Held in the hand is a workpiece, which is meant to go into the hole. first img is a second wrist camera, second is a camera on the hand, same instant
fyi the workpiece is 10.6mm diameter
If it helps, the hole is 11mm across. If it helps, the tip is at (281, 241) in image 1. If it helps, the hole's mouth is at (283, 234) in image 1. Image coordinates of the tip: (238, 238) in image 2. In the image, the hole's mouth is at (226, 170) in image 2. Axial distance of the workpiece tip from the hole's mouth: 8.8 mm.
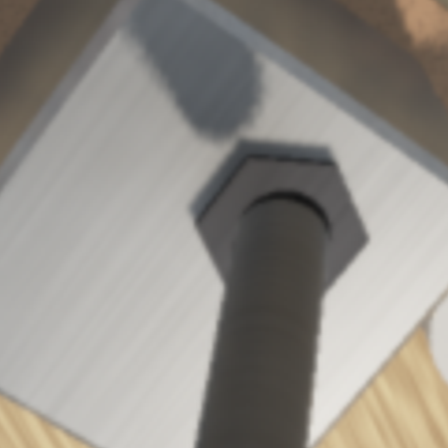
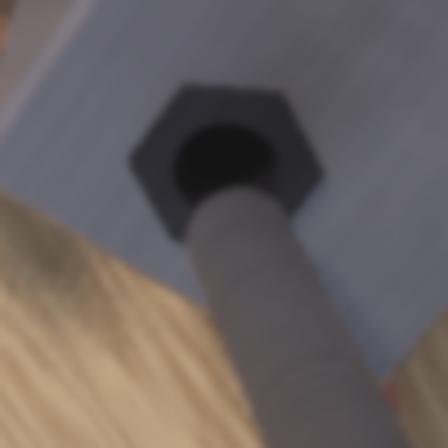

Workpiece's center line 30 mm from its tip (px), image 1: (256, 411)
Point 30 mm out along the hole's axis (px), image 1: (314, 360)
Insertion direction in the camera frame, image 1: [-0.02, -0.51, 0.86]
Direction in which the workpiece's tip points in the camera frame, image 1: [0.15, -0.62, 0.77]
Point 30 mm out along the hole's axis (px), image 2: (222, 324)
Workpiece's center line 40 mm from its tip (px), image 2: (321, 413)
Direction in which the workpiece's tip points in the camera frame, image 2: [-0.19, -0.38, 0.90]
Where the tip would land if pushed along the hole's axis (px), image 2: (238, 197)
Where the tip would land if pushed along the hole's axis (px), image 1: (273, 209)

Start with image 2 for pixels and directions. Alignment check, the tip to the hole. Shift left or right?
Left

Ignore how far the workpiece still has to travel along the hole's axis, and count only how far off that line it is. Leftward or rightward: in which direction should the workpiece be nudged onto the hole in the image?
Leftward

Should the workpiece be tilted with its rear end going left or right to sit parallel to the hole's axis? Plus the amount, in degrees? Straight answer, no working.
Left, 10°

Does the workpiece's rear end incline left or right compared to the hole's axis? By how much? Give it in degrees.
Right, 10°

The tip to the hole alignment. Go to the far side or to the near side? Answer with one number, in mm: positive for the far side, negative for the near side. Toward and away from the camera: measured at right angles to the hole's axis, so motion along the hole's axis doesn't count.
-3.1

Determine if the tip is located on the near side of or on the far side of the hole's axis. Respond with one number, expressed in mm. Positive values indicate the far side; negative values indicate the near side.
3.1

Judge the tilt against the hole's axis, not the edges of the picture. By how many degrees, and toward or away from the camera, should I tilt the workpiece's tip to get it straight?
8 degrees, toward the camera.

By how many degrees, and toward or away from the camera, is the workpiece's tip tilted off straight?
8 degrees, away from the camera.
